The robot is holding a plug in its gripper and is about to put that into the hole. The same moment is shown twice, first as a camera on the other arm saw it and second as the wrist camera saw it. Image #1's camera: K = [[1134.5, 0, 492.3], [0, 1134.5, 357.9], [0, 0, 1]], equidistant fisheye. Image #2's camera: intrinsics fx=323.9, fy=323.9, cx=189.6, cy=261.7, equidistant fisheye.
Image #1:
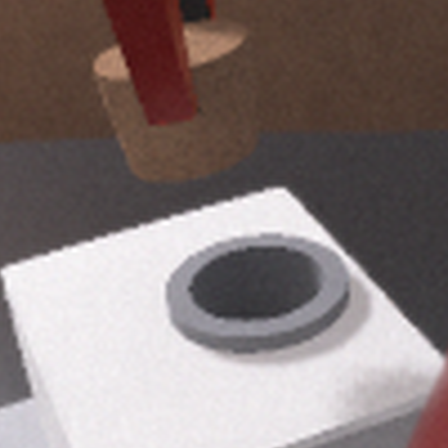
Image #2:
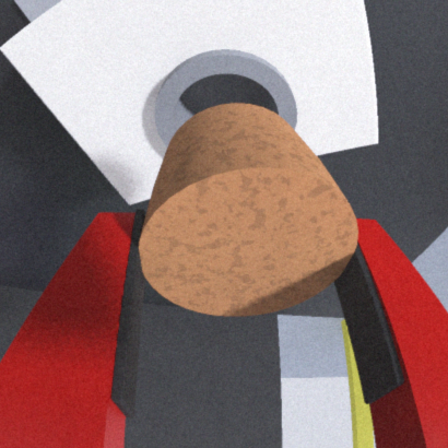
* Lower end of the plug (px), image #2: [234, 167]
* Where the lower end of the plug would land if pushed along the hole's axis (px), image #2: [228, 90]
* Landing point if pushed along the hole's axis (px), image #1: [211, 284]
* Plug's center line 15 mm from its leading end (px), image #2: [245, 223]
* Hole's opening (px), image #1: [256, 281]
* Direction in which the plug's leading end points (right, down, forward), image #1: [0.10, 0.81, 0.57]
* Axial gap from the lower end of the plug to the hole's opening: 31 mm
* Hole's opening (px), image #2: [226, 120]
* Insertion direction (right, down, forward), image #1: [-0.02, 0.79, 0.61]
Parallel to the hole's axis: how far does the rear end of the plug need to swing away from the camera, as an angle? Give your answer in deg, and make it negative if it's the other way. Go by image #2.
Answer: 6
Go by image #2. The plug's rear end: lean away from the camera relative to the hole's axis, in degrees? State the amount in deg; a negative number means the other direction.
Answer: -6
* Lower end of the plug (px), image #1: [194, 152]
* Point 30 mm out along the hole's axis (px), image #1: [242, 154]
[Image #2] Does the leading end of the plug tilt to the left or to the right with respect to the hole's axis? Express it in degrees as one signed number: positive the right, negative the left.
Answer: -4
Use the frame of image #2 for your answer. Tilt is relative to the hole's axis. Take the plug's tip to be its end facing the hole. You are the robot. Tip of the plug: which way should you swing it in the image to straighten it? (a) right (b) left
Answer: a
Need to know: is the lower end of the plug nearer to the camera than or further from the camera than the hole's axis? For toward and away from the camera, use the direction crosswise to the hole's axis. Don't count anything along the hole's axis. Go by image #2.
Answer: Nearer
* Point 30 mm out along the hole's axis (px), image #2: [230, 198]
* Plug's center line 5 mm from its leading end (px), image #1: [189, 129]
